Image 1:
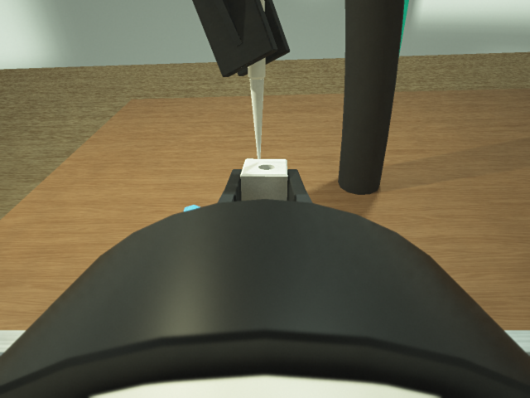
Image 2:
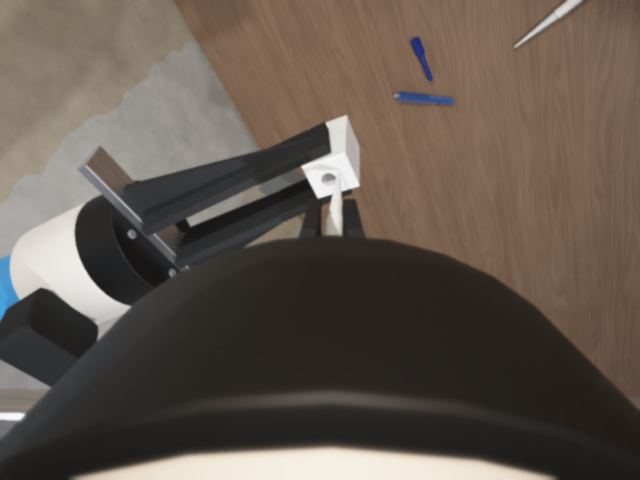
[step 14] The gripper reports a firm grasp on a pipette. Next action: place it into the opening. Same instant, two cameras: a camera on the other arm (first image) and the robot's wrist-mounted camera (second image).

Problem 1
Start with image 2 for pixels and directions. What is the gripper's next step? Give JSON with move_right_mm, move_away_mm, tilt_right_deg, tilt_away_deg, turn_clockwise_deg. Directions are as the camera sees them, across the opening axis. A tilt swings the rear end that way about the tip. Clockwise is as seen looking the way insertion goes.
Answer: {"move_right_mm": -4.8, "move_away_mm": 6.6, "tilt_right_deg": 1, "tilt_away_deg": 0, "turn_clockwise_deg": 0}

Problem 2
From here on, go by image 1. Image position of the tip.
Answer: x=259, y=158

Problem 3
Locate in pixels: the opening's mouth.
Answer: x=266, y=167

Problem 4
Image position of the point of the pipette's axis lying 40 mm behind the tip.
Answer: x=256, y=70

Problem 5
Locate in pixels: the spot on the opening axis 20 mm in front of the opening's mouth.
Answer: x=266, y=124

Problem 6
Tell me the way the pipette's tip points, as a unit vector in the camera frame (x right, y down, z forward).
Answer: [0.02, 0.91, 0.42]

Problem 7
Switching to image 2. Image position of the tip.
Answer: x=339, y=171

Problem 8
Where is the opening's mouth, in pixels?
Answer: x=328, y=179

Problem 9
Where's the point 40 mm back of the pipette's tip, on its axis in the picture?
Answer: x=334, y=224

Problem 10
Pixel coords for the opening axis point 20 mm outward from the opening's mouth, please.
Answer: x=326, y=204

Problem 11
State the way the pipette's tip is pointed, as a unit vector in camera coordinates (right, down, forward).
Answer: [0.08, -0.68, 0.73]

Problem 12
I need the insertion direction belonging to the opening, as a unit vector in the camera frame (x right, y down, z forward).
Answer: [0.07, -0.68, 0.73]

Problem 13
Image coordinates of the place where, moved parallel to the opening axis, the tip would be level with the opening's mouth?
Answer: x=339, y=169

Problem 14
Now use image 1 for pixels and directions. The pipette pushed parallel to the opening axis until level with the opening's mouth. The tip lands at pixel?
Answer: x=259, y=162
